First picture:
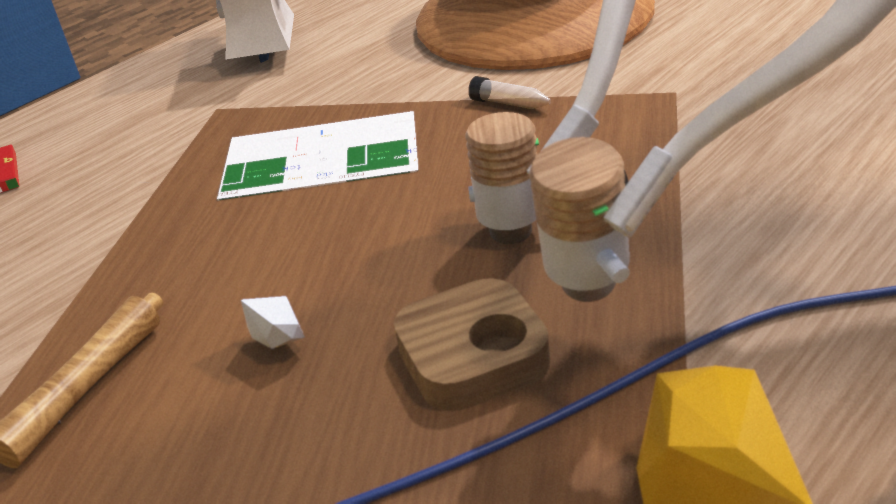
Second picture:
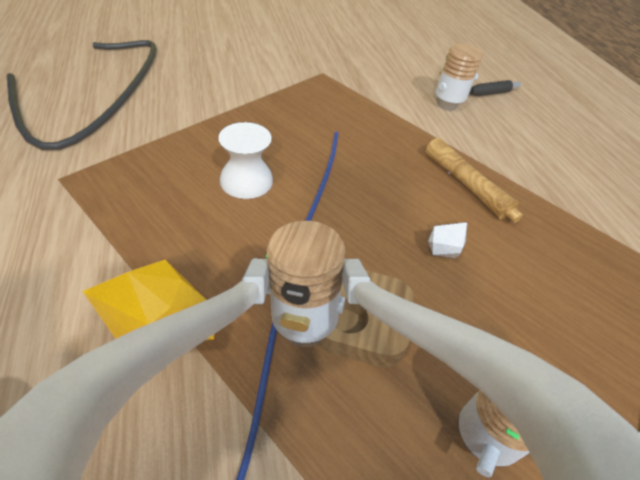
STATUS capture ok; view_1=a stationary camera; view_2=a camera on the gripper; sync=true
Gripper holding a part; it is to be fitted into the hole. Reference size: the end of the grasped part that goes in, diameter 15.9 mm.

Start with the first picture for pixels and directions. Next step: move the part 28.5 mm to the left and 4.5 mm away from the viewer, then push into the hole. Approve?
No. Swing the part's rear end 2.7 degrees to the right and 7.1 degrees away from the viewer, pivoting on its lower end. Then make that move, and slide it straight in.
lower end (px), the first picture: (588, 283)
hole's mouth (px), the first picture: (497, 332)
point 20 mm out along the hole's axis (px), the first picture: (491, 281)
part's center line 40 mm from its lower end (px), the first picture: (577, 177)
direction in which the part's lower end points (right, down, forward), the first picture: [0.17, 0.72, 0.67]
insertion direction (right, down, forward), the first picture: [0.13, 0.81, 0.58]
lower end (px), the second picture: (304, 330)
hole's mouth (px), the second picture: (348, 315)
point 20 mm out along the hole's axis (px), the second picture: (355, 289)
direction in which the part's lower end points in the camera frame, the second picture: [0.00, 0.75, 0.66]
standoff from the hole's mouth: 19.7 mm
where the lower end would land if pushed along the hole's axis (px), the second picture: (301, 354)
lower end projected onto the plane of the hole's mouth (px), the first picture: (591, 334)
